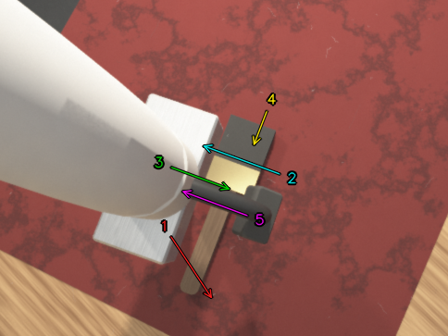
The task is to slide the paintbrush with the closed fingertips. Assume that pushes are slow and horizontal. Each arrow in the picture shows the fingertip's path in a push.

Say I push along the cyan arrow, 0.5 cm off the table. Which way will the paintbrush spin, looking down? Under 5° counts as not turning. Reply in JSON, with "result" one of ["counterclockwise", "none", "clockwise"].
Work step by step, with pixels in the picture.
The push goes from [279, 173] to [204, 146].
In the picture, it goes mostly left.
The center of mass is at [228, 188].
The push's line passes above the center of mass.
Pushing left, above the center of mass, turns it counterclockwise.
Answer: {"result": "counterclockwise"}
